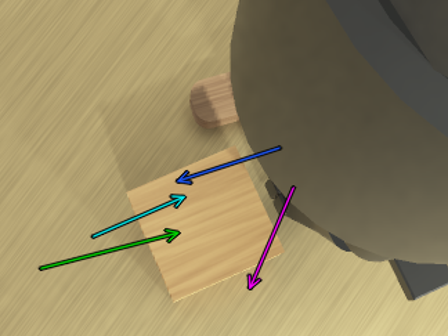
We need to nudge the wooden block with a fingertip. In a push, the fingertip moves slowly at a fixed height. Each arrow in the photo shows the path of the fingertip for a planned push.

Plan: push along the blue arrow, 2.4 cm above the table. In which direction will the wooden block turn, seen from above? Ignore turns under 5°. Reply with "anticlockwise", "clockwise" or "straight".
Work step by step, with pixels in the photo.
The push goes from (279, 147) to (178, 180).
In the photo, it goes mostly left.
The center of mass is at (202, 228).
The push's line passes above the center of mass.
Pushing left, above the center of mass, turns it counterclockwise.
Answer: anticlockwise
